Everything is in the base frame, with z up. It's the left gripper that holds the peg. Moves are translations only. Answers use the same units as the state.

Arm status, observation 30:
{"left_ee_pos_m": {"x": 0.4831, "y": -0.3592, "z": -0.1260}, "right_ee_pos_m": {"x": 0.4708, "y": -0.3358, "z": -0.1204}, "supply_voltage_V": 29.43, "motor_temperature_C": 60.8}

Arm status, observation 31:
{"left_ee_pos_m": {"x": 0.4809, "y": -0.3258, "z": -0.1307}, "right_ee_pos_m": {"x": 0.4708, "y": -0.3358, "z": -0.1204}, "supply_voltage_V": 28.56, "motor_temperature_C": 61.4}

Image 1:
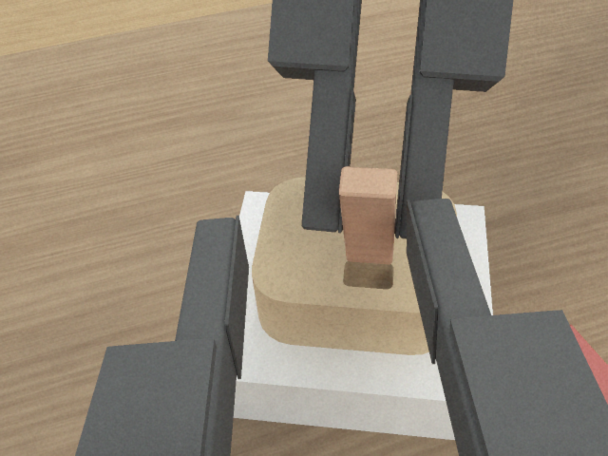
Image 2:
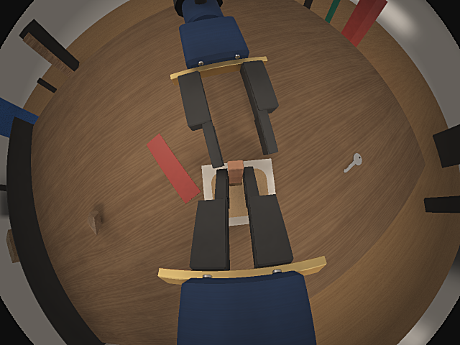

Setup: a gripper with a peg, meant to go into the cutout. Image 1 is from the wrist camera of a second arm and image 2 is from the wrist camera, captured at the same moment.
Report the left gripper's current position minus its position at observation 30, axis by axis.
{"x": -0.0022, "y": 0.0334, "z": -0.0047}
